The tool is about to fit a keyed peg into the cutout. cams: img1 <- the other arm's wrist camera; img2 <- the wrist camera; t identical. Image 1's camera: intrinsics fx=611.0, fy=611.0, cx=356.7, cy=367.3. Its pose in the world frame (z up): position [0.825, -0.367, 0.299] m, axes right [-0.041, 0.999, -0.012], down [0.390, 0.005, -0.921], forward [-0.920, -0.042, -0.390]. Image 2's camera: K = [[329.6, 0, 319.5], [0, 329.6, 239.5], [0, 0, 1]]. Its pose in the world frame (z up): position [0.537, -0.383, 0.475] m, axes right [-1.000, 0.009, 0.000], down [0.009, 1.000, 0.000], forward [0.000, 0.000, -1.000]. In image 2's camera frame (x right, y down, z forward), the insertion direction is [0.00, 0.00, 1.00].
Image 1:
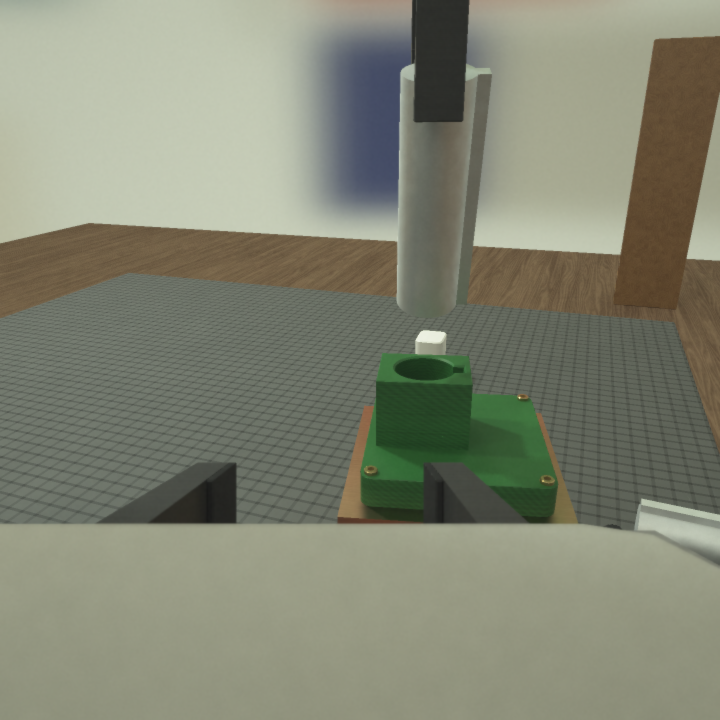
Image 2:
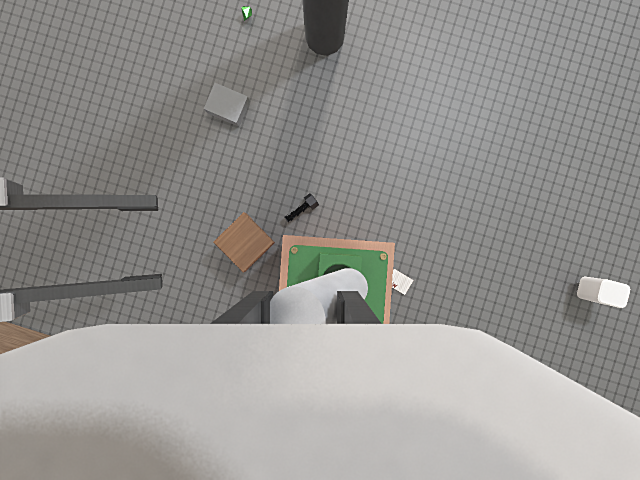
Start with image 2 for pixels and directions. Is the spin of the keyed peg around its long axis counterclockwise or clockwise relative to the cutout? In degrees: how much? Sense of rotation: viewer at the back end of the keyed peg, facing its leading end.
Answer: 4.1 degrees counterclockwise
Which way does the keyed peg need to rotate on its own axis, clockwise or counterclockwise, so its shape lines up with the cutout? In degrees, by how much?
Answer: 4.1 degrees clockwise
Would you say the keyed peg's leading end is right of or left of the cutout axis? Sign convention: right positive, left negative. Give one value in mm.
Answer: 6
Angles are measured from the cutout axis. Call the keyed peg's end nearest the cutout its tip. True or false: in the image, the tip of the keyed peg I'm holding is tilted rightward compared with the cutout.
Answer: True
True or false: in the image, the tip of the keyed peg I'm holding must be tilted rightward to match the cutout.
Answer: False
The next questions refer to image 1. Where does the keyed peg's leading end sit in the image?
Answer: (426, 300)
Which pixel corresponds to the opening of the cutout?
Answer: (424, 367)
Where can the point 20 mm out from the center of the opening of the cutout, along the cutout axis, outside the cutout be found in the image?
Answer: (425, 332)
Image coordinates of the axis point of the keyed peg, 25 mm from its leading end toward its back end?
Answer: (428, 258)
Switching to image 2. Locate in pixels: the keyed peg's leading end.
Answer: (348, 287)
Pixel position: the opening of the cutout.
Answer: (339, 281)
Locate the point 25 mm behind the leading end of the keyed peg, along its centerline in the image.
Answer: (340, 291)
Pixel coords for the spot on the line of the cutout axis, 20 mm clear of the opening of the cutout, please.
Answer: (340, 284)
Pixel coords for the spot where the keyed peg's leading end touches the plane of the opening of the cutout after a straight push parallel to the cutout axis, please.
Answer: (345, 281)
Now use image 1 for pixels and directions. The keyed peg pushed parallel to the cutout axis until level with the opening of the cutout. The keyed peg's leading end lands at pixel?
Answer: (424, 363)
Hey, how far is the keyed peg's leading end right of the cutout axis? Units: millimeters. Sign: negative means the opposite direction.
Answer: 0
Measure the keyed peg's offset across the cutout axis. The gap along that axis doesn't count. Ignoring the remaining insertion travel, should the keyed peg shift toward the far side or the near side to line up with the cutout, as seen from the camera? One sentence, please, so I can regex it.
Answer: It should shift toward the near side.
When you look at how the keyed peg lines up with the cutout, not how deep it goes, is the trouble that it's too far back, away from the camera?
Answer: Yes
